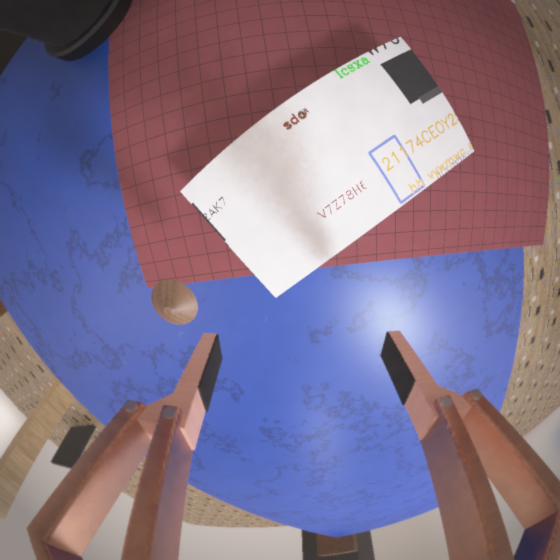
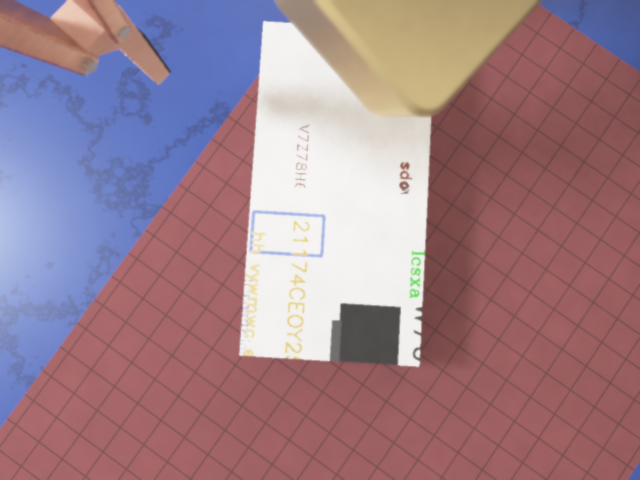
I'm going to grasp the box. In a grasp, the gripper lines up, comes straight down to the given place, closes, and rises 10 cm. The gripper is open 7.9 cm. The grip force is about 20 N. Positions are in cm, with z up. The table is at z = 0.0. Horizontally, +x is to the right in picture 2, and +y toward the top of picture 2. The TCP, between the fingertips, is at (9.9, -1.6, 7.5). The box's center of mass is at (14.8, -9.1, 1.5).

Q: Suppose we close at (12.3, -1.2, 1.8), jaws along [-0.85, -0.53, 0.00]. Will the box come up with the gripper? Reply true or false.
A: false
